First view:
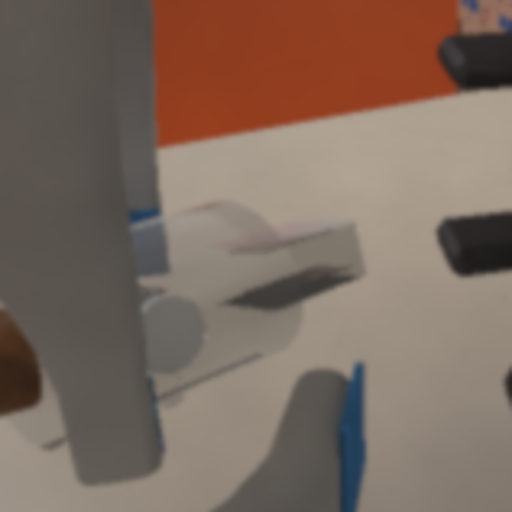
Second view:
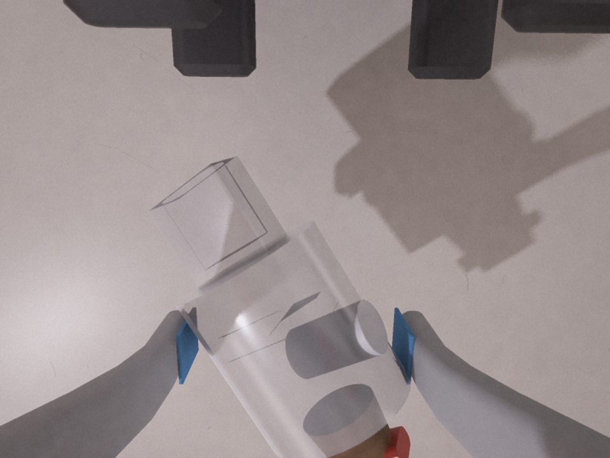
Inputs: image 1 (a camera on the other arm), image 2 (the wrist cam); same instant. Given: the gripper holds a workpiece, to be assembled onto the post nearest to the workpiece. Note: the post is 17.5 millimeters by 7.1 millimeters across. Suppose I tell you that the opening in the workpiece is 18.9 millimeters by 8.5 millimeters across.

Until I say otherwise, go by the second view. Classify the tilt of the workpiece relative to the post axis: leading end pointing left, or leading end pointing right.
Left
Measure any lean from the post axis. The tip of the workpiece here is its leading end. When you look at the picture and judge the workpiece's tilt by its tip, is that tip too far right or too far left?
The tip is too far left.
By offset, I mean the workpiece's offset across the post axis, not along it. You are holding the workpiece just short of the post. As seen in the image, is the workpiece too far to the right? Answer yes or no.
No
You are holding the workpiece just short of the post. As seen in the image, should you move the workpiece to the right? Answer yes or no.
Yes
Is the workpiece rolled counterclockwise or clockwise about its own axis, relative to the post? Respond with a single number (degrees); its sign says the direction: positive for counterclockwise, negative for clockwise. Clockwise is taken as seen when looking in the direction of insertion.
23
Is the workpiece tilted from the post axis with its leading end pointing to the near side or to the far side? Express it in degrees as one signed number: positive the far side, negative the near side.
15
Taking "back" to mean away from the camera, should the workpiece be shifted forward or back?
forward
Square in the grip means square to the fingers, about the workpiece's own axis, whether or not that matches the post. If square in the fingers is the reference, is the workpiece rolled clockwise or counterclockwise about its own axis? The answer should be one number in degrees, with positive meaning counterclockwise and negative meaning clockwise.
25
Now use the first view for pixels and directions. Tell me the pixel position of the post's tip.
(444, 248)
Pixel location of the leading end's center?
(327, 247)
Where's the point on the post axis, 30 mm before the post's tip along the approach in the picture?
(298, 265)
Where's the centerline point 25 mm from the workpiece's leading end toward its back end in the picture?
(225, 283)
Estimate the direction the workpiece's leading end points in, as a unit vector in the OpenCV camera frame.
[0.67, -0.23, 0.70]
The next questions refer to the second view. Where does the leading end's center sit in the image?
(192, 183)
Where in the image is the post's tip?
(215, 75)
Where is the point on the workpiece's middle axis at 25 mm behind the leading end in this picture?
(250, 274)
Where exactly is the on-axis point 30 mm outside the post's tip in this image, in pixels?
(221, 212)
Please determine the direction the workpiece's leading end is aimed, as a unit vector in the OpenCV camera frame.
[-0.53, -0.85, -0.09]
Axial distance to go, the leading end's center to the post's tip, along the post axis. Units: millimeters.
23.3 mm
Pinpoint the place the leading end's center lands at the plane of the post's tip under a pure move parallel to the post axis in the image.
(186, 75)
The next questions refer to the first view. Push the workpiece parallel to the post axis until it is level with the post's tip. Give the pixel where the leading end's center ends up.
(437, 234)
